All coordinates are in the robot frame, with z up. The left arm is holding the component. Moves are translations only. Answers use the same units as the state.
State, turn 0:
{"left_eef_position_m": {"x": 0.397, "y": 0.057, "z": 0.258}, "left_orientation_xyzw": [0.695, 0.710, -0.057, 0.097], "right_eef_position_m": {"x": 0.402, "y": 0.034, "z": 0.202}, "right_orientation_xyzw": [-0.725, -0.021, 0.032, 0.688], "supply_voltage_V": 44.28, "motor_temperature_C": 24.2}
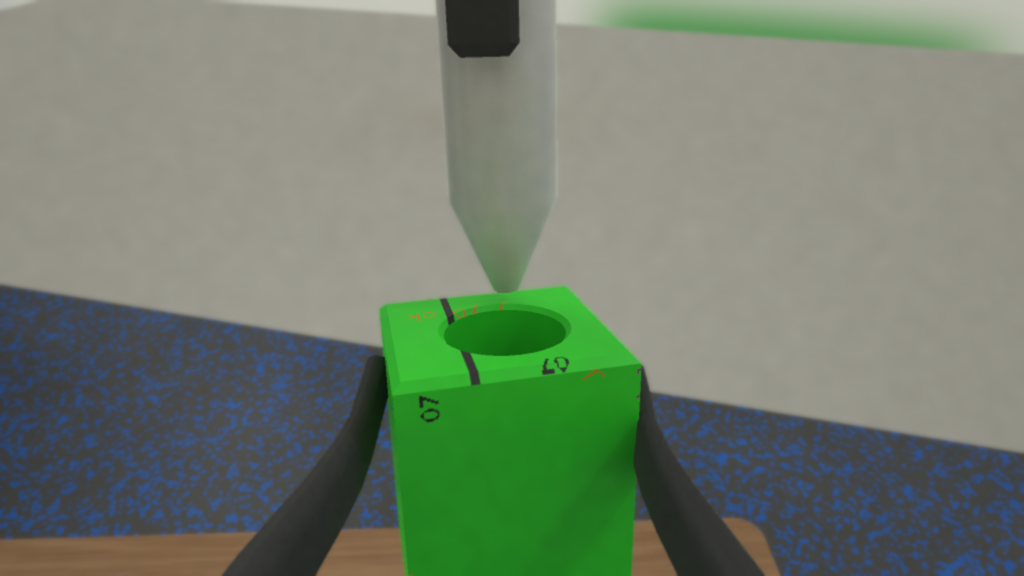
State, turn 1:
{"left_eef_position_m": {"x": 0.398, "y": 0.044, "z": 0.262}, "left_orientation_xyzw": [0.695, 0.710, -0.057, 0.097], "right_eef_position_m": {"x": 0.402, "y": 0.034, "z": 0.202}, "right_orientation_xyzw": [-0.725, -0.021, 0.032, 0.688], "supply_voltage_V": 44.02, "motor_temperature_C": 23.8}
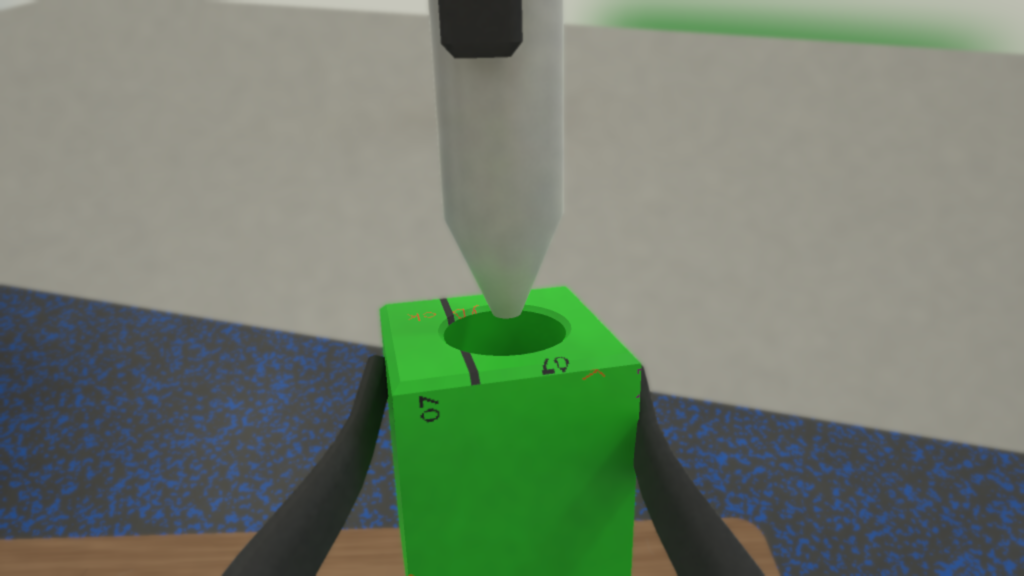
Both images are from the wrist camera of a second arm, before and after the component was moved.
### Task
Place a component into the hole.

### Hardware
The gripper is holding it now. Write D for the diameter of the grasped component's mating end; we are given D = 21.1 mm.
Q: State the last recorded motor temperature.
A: 23.8 C
